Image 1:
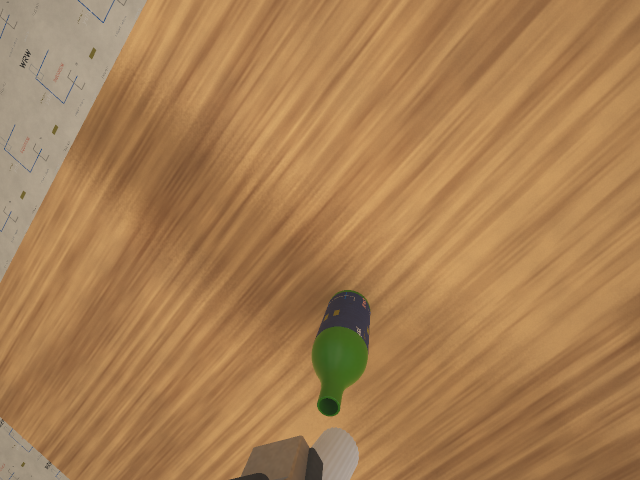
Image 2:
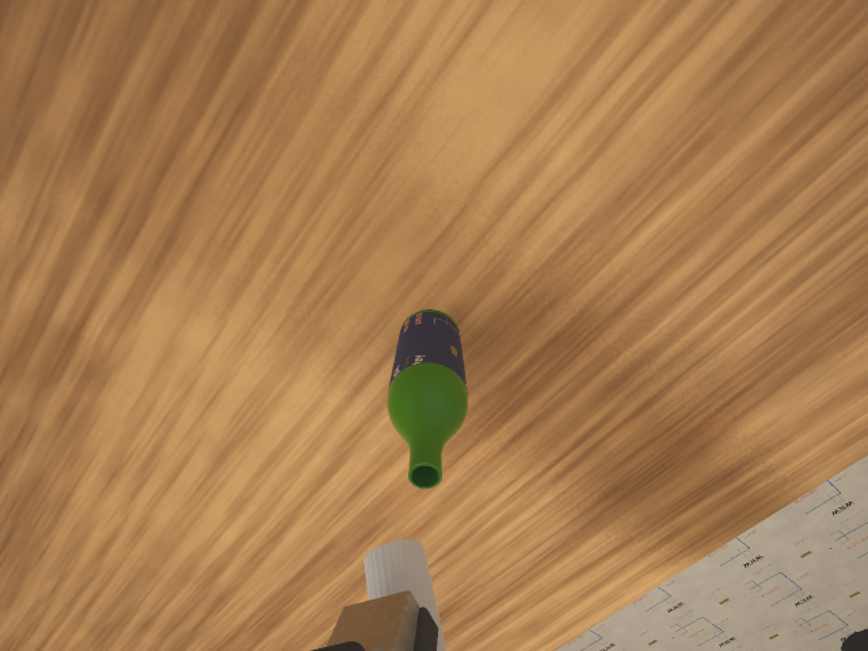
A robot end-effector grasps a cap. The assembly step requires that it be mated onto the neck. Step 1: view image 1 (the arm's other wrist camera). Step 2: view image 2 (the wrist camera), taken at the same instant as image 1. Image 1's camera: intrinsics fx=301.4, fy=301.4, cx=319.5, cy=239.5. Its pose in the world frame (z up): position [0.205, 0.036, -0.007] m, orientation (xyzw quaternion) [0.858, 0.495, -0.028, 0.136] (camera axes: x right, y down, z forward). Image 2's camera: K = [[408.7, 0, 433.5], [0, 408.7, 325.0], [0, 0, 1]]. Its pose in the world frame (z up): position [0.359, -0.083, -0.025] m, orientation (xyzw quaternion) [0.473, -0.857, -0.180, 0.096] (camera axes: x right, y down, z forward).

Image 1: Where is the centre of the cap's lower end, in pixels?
(338, 450)
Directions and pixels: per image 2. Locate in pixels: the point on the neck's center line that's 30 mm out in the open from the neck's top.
(422, 568)
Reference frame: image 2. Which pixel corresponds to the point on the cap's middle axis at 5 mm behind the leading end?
(397, 575)
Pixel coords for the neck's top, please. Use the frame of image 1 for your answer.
(328, 406)
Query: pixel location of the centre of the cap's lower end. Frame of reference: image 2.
(394, 554)
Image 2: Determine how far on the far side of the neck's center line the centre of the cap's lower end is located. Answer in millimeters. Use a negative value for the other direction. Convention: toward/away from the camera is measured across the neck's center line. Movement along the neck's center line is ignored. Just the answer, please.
3.9
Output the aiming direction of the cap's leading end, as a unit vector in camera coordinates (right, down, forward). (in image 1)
[0.41, 0.08, 0.91]
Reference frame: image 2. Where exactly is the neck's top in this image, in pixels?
(425, 476)
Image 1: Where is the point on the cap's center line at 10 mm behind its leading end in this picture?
(327, 466)
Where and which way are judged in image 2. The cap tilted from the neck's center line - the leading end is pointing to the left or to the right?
Left
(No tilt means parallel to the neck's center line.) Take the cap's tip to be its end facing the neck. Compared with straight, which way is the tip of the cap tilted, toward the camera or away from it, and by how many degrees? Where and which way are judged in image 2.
Toward the camera, 15.0°
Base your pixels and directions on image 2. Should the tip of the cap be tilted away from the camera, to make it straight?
Yes
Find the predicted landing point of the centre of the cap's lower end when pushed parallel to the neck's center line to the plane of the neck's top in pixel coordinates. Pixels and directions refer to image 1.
(345, 402)
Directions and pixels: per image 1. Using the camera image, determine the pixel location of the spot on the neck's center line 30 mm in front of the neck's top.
(315, 470)
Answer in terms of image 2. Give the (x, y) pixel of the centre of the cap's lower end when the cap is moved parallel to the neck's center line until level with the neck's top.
(401, 484)
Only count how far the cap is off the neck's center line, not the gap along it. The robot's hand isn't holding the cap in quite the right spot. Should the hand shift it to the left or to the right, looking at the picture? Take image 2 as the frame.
It should shift it to the right.
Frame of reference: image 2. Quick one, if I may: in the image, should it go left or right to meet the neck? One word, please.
right
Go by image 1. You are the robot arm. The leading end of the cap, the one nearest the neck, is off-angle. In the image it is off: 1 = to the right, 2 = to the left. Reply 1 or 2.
1
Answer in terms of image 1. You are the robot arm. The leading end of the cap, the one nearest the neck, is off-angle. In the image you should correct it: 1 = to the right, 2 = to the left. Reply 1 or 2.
2
